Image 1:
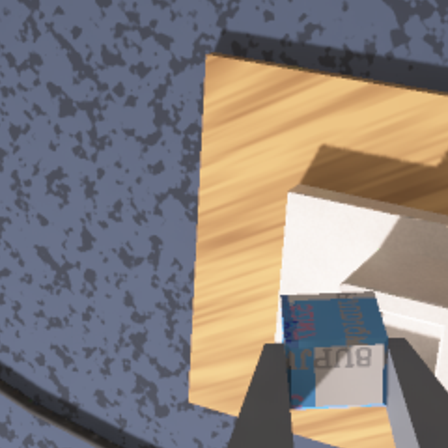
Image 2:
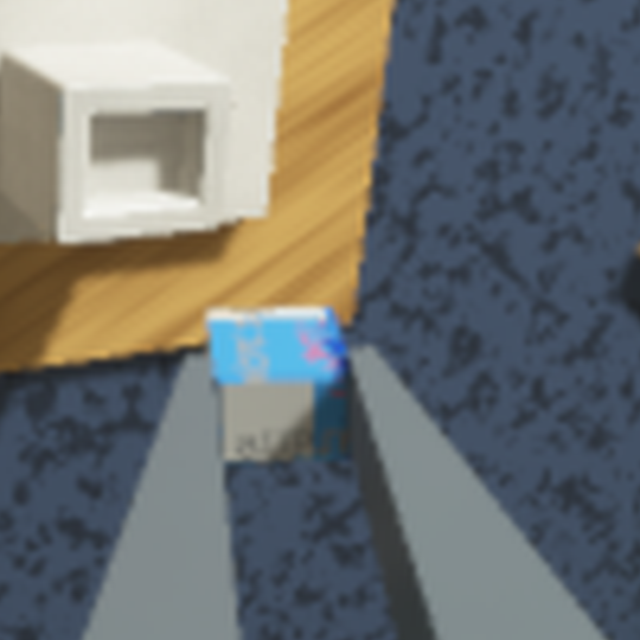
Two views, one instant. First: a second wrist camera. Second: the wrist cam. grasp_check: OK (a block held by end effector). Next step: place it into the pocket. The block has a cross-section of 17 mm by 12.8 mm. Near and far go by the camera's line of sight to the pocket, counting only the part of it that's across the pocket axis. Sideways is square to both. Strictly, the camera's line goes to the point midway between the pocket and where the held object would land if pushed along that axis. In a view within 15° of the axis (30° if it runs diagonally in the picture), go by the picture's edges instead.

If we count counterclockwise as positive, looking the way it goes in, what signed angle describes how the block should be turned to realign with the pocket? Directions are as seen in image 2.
-7°
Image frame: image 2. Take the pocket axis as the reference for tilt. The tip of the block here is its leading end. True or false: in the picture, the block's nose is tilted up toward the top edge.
True
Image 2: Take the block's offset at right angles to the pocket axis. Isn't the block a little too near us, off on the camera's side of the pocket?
No
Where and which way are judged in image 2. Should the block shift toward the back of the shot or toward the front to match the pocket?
Toward the front
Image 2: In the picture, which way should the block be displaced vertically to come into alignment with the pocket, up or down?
Up
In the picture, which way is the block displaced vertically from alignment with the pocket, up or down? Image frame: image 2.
Down
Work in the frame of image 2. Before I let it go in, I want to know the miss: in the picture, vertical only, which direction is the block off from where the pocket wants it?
Down
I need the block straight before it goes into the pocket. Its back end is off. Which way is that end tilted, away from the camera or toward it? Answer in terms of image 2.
Toward the camera.
